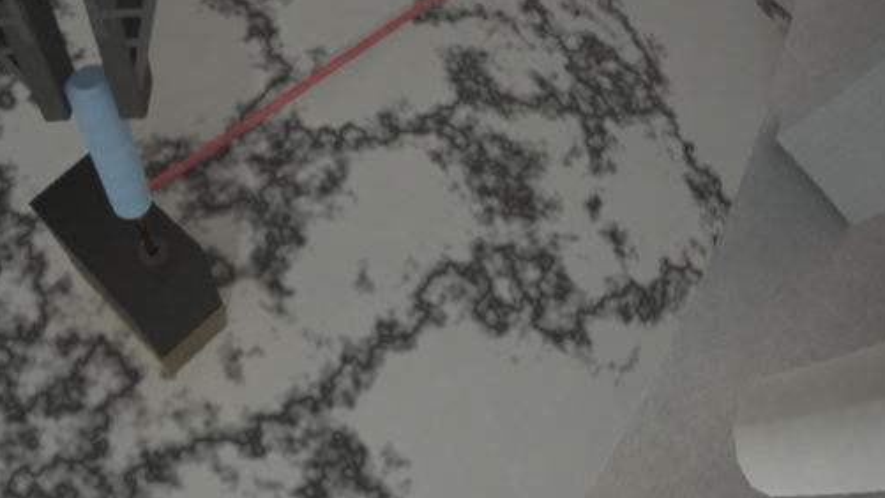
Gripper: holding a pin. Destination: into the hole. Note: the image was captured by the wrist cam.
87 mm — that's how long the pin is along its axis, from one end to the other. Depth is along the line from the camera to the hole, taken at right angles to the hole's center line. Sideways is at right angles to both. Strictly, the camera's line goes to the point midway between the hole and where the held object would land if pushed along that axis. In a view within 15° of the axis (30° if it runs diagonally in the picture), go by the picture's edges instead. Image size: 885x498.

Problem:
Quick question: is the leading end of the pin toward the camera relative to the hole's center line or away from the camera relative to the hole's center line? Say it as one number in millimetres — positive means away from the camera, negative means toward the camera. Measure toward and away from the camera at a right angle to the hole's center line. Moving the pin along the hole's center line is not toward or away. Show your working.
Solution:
Leading end at [150, 251], hole at [152, 250]
Gap along the axis ≈ 1.1 mm
Pushed straight in, it lands at [151, 253]
Its miss has a component of 2.2 px toward the camera
Scale that way ≈ 2.6 px/mm
Offset = 2.2 / 2.6 = 0.8 mm
So: -0.8

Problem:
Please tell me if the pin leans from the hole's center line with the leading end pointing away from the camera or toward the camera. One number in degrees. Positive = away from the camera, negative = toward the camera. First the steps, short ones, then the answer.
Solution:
If it were straight, the pin would be seen about 30° from end-on
It's seen about 28° from end-on
Its back end leans 30 - 28 = 2° toward the camera, so its leading end points away from the camera
So: 2

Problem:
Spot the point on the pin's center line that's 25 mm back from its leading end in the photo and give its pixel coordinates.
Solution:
[136, 214]
